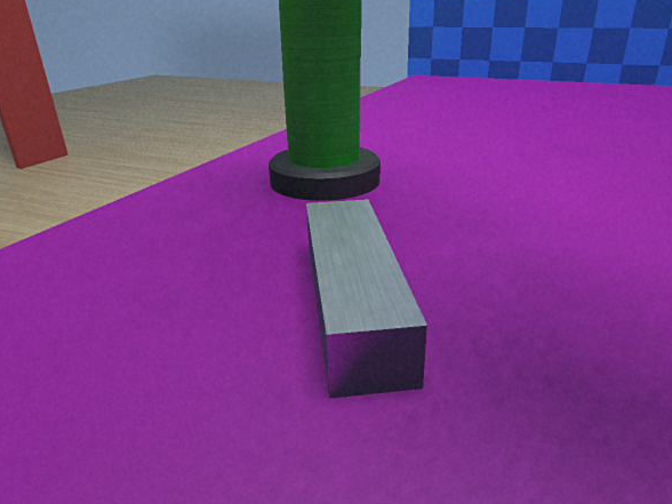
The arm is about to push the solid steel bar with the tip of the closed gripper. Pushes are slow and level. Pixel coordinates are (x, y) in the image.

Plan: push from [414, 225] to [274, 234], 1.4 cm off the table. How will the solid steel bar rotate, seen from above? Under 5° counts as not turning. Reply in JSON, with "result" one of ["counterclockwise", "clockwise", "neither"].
{"result": "counterclockwise"}

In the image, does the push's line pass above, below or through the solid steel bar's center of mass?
Above it

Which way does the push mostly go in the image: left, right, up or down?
left
